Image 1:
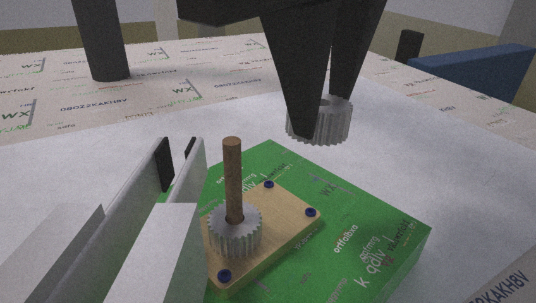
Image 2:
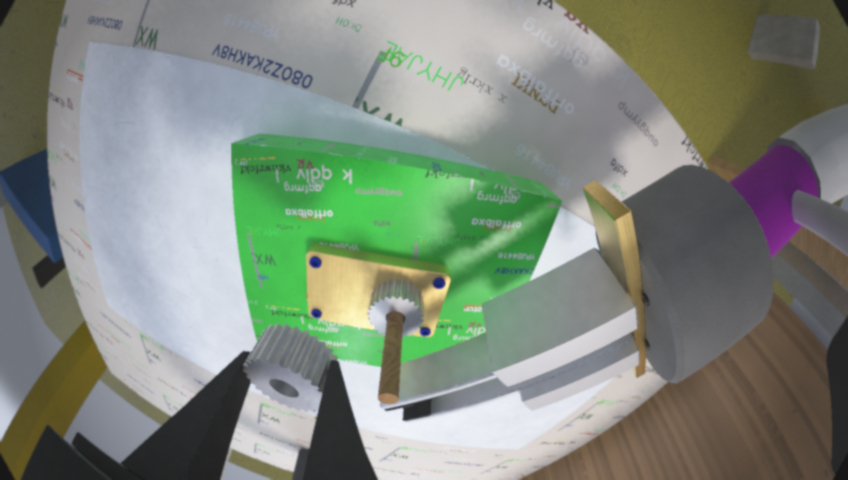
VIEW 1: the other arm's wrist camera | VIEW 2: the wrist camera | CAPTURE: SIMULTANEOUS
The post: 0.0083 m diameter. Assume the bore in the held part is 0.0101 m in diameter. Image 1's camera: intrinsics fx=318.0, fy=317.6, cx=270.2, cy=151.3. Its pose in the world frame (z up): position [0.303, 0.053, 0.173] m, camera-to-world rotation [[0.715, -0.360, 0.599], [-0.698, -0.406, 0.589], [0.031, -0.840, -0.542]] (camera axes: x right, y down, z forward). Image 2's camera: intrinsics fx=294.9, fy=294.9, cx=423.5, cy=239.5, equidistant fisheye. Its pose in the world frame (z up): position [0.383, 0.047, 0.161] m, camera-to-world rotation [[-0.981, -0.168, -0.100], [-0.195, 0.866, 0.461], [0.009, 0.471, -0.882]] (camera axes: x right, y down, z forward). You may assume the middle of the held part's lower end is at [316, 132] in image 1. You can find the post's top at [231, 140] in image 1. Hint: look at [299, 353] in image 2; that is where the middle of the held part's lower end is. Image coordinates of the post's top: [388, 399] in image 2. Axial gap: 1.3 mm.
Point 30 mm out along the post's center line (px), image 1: [228, 74]
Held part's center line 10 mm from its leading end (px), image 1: [318, 111]
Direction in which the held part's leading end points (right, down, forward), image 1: [-0.06, 0.88, 0.47]
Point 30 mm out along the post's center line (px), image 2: [382, 471]
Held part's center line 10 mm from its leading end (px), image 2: [288, 377]
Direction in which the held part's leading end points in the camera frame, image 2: [0.07, -0.49, 0.87]
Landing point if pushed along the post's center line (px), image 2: [300, 350]
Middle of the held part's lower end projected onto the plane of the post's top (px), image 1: [315, 134]
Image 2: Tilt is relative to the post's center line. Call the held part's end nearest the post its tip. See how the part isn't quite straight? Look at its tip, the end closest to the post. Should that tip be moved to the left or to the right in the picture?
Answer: Left
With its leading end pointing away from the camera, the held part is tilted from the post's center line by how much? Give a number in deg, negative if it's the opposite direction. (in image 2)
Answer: -3
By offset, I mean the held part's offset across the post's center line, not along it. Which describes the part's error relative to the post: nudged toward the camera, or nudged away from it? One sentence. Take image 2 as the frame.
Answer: It's nudged toward the camera.
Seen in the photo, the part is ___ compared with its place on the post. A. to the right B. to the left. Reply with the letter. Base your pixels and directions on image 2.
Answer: B
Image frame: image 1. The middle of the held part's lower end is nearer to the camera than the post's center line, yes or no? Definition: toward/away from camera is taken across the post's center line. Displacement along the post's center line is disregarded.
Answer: No
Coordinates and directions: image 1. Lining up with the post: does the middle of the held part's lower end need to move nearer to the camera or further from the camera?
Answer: Nearer
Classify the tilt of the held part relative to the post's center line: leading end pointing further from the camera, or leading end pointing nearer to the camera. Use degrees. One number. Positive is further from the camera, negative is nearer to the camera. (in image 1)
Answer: -5
